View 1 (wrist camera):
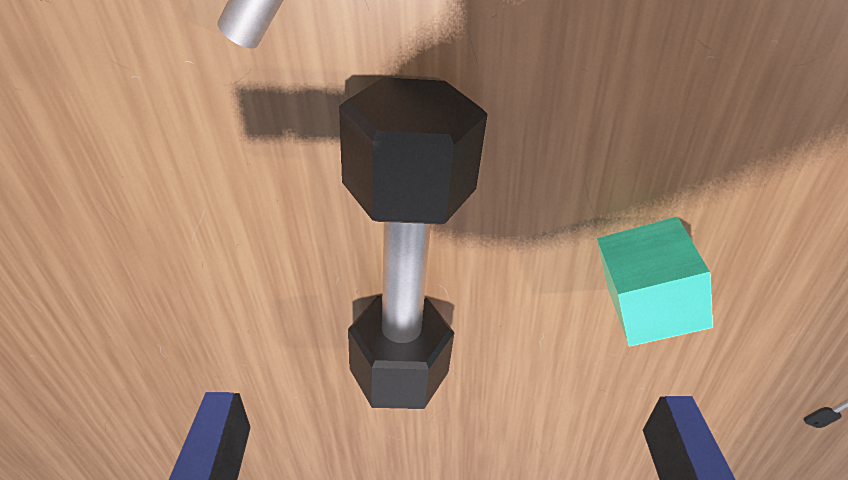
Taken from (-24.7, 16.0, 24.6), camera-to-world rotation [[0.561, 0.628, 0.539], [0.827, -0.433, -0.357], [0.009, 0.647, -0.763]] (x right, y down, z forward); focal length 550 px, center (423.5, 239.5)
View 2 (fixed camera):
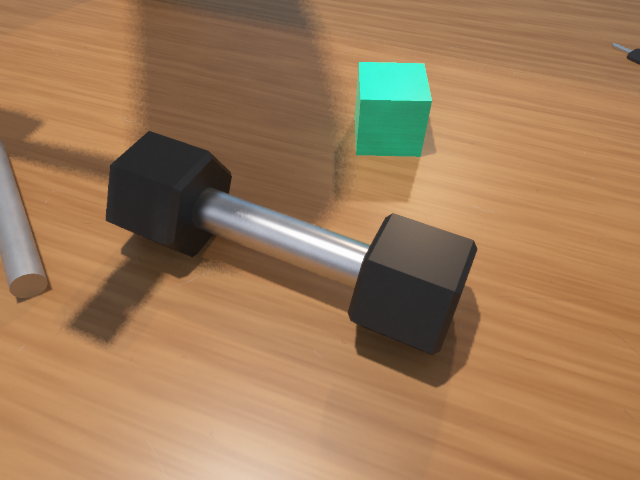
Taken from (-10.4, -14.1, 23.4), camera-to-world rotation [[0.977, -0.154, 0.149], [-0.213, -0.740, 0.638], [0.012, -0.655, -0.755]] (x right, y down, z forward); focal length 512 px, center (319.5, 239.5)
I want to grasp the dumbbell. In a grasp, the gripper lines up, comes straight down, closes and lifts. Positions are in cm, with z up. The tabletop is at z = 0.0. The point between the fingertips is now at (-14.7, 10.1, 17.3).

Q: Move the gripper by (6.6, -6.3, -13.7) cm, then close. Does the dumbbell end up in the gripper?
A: No.

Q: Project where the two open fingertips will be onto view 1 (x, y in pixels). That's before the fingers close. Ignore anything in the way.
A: (314, 278) and (494, 280)

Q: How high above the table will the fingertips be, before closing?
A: 3.6 cm

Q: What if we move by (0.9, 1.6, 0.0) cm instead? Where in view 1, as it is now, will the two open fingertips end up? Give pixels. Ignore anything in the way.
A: (323, 404) and (729, 408)

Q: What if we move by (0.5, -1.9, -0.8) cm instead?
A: (216, 414) and (577, 417)

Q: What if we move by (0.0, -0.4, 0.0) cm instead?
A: (235, 415) and (635, 417)
